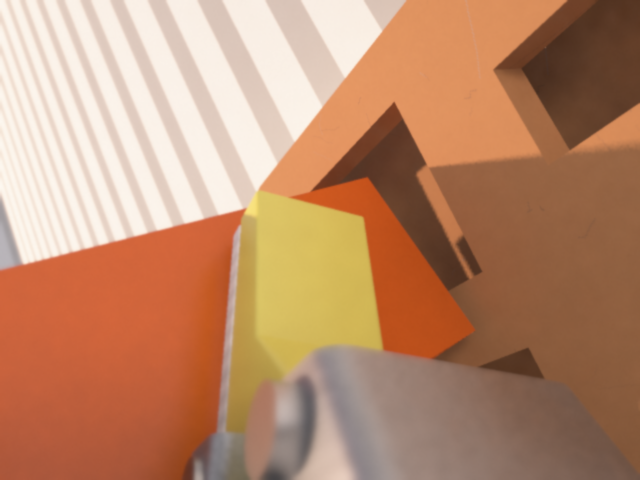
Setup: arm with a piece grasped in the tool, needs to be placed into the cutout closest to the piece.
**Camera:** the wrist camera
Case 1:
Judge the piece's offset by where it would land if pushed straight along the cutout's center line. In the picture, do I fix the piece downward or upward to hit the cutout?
Fix it upward in the picture.
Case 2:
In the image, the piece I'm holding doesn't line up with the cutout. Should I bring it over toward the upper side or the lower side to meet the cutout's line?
upper
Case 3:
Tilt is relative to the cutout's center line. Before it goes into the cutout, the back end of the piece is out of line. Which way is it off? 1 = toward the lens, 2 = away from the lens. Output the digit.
1
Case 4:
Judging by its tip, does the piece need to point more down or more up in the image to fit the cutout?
down
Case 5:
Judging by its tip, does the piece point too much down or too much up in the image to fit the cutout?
up
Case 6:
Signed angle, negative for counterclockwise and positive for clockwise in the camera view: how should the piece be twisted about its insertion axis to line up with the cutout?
7°
